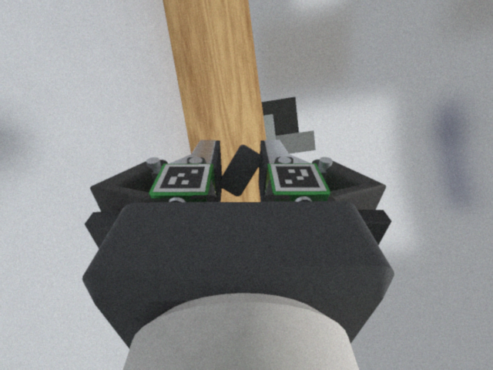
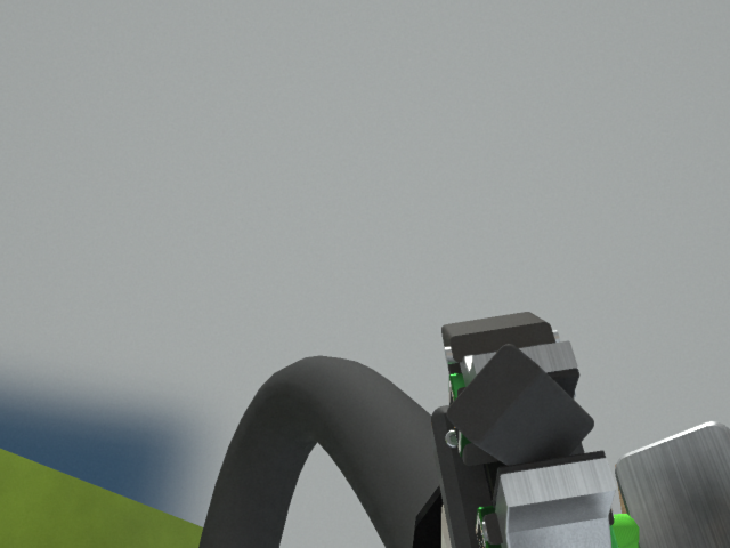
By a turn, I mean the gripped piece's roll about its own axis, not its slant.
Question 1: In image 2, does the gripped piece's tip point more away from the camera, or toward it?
toward

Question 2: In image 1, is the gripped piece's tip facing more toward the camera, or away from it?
away

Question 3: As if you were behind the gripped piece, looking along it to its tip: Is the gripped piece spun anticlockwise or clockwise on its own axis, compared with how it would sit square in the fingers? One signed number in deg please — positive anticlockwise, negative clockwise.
-32
